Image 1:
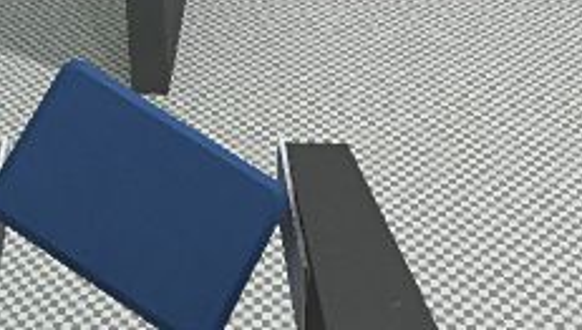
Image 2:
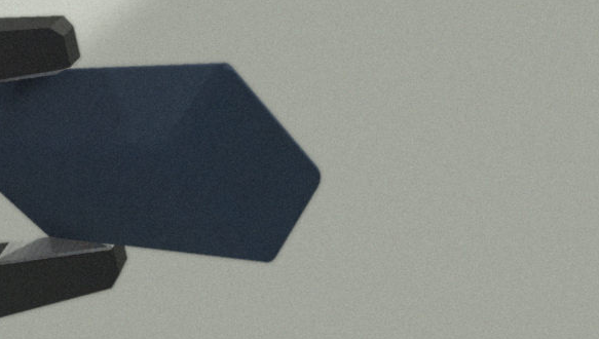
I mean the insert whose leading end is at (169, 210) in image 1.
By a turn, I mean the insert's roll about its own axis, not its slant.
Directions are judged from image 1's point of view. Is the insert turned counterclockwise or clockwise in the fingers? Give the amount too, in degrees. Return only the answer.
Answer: Clockwise, 31 degrees
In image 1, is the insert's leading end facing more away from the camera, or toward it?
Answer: Away
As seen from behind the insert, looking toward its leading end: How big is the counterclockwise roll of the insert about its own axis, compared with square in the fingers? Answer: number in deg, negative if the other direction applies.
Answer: -31
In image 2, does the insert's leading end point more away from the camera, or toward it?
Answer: Toward
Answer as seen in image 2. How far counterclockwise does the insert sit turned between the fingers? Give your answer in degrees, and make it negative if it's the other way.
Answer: 31
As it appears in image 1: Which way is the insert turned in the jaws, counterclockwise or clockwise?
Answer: Clockwise
